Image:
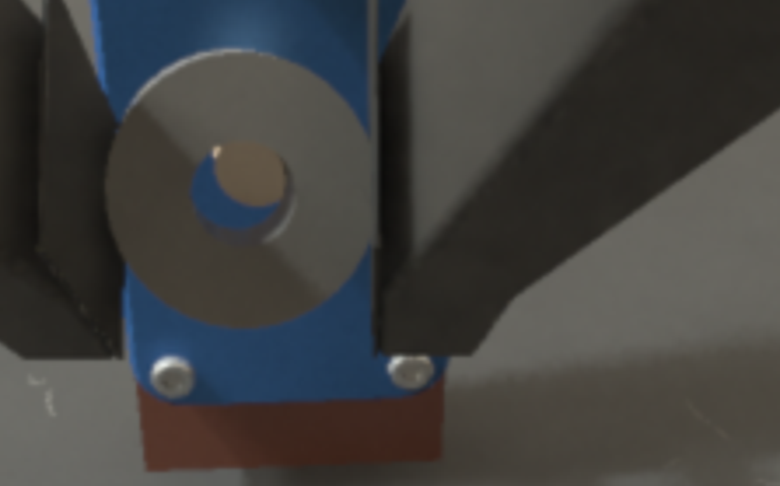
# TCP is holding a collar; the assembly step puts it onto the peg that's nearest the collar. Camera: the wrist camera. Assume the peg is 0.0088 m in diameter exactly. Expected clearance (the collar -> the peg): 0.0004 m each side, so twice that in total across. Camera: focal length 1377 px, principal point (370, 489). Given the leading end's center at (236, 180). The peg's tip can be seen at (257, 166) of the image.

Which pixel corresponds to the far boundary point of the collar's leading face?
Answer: (241, 304)

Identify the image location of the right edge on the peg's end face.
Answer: (299, 167)

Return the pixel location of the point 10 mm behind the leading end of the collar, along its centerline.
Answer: (242, 192)

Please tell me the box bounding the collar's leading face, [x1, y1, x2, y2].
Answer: [109, 49, 359, 304]

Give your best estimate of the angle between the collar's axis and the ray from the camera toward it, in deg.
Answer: 7 deg

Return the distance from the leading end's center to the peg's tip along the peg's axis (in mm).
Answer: 8 mm

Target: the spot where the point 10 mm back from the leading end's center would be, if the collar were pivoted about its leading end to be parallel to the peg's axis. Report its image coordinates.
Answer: (236, 224)

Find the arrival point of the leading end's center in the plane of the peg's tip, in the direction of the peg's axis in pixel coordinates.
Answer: (236, 150)

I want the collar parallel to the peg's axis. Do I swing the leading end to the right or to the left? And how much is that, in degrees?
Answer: right, 4 deg

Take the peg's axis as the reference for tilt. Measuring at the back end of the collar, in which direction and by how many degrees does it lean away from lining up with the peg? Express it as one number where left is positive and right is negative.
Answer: -4°

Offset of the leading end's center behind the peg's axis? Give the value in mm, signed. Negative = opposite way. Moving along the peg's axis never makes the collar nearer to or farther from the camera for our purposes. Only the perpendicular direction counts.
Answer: -2

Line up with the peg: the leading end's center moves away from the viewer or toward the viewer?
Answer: away

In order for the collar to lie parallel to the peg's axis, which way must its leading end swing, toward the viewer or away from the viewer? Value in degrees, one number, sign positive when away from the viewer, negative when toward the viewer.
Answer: -17
